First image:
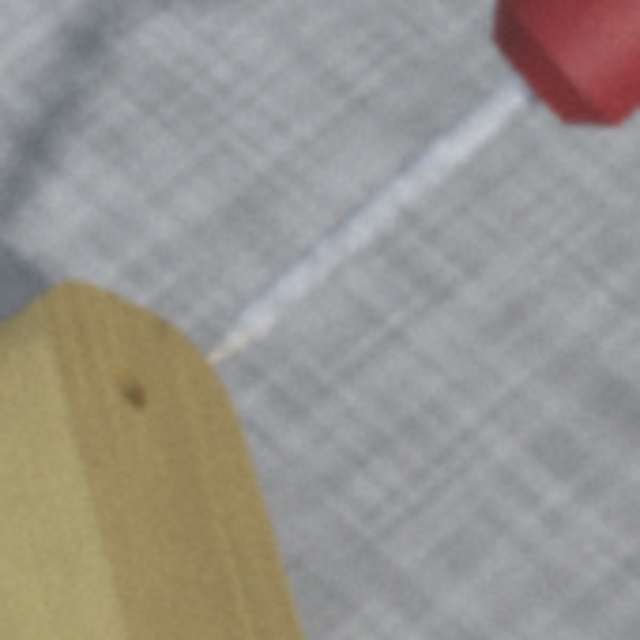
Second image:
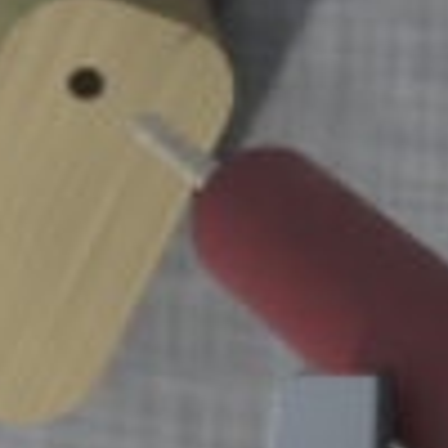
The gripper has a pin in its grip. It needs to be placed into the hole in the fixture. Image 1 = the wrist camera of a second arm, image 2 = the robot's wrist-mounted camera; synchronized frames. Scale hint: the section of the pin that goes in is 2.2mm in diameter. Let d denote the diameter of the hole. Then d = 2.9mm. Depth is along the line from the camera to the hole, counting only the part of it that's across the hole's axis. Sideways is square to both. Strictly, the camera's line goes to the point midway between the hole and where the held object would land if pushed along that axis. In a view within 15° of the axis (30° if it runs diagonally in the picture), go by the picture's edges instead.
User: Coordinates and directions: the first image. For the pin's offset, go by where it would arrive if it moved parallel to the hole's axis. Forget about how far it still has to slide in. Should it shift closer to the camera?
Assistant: Yes
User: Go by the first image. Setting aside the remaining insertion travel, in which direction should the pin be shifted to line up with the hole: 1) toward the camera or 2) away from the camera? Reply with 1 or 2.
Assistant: 1
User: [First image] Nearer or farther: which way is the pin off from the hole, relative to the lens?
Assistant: Farther
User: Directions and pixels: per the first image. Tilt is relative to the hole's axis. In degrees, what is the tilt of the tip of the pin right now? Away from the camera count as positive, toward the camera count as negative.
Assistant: -14.4°
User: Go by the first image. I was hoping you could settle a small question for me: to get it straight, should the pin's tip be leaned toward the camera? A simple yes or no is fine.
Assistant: No
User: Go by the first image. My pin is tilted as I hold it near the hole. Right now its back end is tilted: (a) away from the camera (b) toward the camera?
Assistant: a
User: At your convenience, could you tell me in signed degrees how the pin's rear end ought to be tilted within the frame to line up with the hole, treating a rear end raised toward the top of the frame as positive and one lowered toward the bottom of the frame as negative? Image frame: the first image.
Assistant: -8.0°
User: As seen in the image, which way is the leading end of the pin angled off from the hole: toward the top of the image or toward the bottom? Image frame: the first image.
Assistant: bottom
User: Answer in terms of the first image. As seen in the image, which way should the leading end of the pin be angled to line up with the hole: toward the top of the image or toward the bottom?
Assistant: top
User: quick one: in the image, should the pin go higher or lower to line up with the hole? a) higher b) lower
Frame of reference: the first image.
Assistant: a
